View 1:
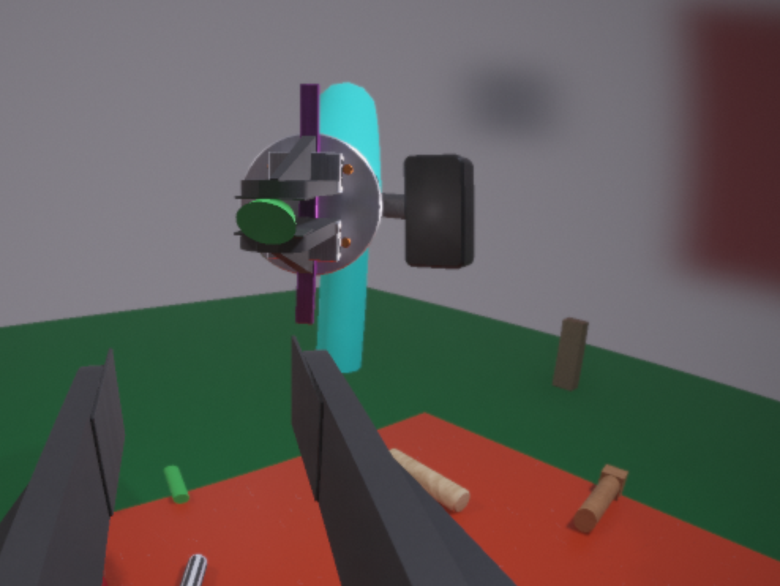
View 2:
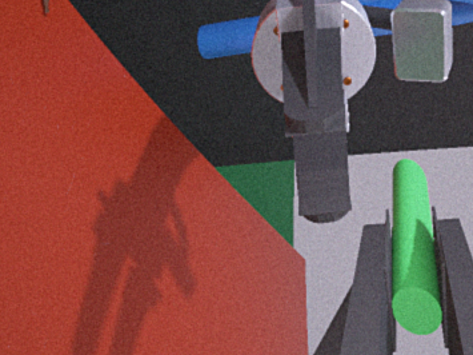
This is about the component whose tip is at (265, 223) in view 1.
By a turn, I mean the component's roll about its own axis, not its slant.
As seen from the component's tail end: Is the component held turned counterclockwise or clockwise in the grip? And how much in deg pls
Counterclockwise, 15.4 degrees

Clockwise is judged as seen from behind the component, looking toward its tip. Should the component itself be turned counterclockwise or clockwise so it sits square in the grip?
Clockwise
